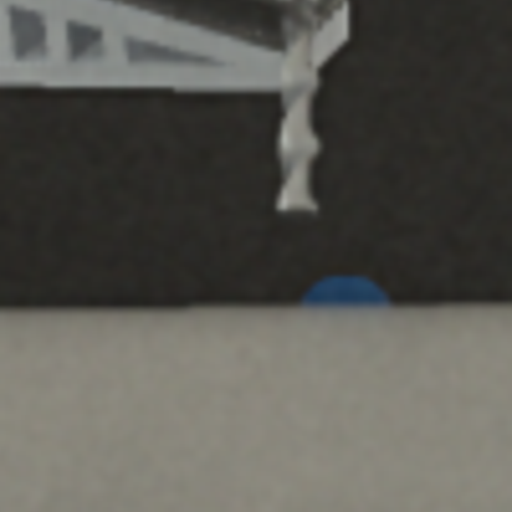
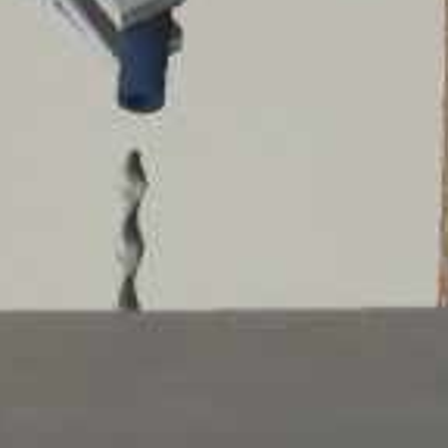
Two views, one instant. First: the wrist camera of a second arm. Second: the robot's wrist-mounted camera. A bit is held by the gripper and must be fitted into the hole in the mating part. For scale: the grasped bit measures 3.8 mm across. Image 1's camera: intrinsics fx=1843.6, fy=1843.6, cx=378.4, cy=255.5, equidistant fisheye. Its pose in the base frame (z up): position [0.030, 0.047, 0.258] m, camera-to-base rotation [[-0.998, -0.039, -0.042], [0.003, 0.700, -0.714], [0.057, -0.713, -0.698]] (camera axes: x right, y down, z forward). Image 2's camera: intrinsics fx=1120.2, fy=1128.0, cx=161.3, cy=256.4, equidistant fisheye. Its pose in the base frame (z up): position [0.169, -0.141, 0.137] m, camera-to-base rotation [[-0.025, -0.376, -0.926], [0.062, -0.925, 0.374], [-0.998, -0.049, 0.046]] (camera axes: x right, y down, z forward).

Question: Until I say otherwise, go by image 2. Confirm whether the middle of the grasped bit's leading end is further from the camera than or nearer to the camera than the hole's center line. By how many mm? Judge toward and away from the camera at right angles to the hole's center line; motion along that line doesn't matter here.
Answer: 4 mm nearer
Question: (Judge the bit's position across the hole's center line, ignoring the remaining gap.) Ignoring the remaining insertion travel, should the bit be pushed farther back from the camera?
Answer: Yes.
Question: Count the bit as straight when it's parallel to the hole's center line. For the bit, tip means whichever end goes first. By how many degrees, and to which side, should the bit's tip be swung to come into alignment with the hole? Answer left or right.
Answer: 2.2 degrees, right
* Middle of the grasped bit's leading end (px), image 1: (299, 214)
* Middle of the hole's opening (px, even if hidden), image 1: (345, 306)
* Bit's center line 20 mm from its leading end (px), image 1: (300, 75)
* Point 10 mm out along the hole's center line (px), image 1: (344, 222)
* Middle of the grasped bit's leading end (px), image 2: (134, 155)
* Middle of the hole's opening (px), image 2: (140, 101)
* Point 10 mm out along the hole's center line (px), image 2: (134, 161)
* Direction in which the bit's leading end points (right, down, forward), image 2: [0.03, -0.92, 0.39]
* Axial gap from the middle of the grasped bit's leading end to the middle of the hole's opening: 11 mm
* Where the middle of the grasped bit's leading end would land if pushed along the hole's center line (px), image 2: (141, 87)
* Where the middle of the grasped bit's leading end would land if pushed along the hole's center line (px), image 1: (297, 307)
